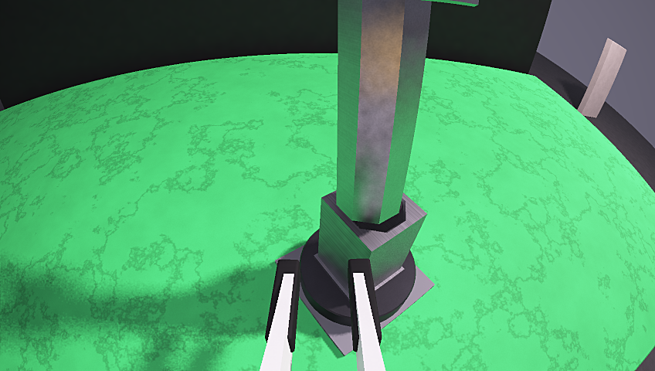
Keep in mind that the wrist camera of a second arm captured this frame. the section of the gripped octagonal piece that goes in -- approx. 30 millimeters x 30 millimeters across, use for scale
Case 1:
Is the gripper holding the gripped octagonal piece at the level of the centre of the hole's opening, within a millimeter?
No
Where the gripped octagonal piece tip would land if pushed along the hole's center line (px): [366, 211]
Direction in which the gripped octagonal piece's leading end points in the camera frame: [0.01, 0.77, 0.64]
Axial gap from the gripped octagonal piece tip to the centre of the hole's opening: 0.0086 m
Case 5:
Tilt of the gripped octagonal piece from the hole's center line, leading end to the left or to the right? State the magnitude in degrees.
Right, 4.9°
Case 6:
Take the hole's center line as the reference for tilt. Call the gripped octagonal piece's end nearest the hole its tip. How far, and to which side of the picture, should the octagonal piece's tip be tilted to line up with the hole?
4.9° to the left
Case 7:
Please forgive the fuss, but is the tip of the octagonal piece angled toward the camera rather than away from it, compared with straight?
Yes
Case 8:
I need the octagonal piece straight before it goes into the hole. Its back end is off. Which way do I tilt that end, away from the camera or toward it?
Toward the camera.
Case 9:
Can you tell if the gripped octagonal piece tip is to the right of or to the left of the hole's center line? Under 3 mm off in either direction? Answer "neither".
Left
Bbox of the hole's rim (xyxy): [345, 184, 403, 230]
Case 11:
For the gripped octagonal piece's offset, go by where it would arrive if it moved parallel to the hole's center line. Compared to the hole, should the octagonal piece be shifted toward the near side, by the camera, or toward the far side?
Toward the far side, 5.3 mm.
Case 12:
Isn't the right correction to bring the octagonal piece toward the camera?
No
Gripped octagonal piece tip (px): [368, 200]
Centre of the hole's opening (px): [375, 205]
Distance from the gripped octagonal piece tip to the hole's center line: 0.0066 m
